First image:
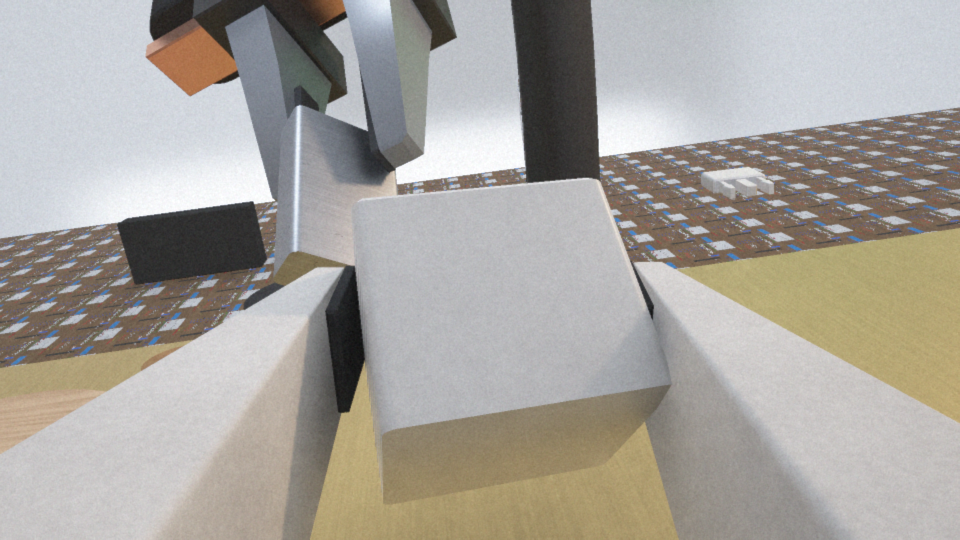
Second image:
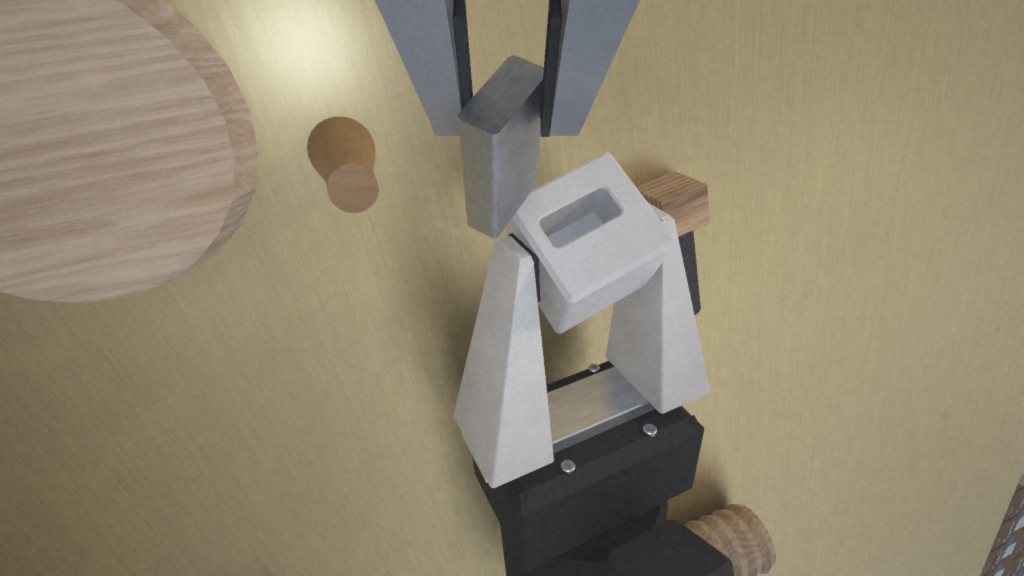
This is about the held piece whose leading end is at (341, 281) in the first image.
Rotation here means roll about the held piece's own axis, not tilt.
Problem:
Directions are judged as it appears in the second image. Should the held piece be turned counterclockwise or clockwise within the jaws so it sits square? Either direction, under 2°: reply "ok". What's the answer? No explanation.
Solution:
counterclockwise
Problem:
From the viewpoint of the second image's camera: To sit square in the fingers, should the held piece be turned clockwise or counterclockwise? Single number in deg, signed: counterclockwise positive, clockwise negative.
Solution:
30.9
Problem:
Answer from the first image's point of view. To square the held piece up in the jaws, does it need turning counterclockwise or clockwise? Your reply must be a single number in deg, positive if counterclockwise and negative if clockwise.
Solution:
-30.9
